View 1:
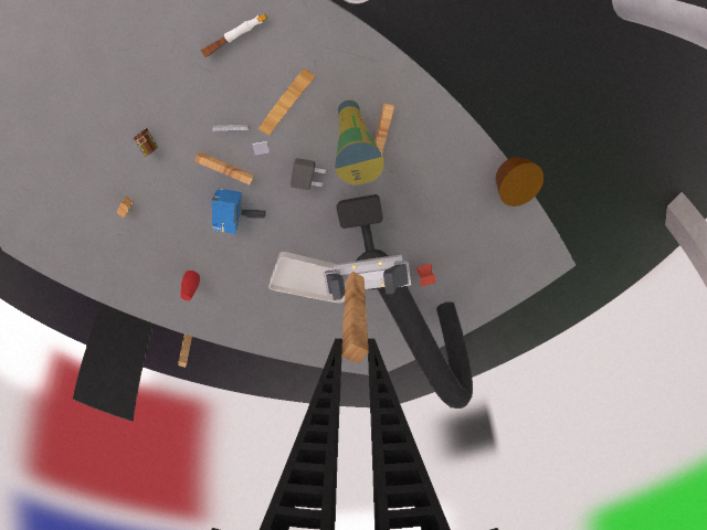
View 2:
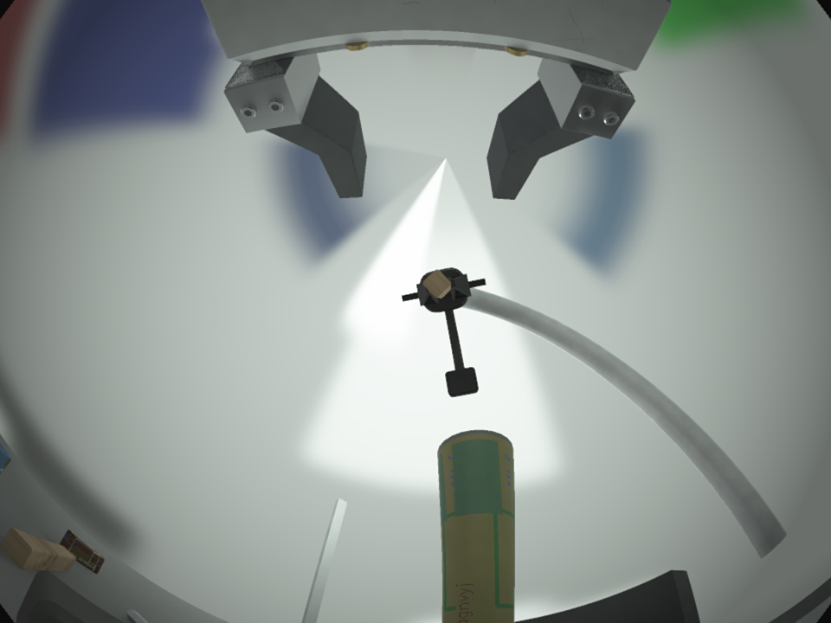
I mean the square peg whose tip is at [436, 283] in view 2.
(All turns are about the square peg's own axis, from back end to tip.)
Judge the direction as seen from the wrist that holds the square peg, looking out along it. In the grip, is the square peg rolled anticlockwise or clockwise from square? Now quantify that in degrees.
Clockwise, 31.8°
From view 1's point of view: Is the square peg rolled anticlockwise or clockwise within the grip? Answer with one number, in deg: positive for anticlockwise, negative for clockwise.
-31.8
